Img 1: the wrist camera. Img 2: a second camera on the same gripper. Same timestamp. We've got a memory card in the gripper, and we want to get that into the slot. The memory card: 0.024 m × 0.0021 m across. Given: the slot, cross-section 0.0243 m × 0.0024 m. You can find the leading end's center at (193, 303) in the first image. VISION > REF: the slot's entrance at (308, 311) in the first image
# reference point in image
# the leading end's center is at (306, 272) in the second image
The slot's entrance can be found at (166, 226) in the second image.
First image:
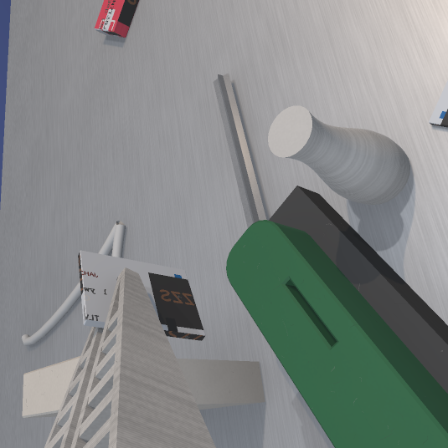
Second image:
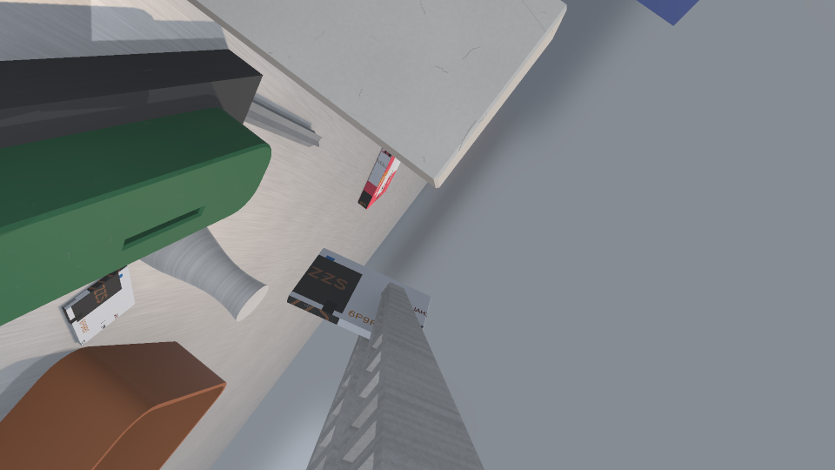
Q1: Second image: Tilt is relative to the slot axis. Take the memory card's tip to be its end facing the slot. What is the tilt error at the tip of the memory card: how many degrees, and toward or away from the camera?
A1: 3° toward the camera
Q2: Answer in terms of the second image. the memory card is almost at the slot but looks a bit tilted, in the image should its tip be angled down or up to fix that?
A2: its tip should be angled up.
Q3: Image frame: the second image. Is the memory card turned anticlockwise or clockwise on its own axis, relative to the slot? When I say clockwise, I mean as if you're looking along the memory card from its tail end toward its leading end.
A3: Clockwise
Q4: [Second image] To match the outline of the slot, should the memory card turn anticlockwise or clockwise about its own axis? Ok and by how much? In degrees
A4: 2° anticlockwise
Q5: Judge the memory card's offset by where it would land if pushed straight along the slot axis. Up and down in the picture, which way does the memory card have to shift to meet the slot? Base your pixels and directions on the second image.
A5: Down
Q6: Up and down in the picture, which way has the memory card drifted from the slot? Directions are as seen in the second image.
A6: Up
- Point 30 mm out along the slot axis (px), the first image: (238, 301)
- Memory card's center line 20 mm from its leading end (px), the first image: (125, 292)
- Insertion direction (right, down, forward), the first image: [0.79, 0.19, 0.58]
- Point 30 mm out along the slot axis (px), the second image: (259, 300)
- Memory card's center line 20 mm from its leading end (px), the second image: (379, 305)
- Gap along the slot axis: 35 mm
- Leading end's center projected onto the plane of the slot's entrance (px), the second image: (199, 188)
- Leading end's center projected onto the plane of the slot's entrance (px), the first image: (274, 313)
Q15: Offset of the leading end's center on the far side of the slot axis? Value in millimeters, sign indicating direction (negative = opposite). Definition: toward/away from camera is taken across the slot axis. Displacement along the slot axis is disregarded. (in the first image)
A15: 12
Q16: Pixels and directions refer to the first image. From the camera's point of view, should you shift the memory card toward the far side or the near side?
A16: The near side
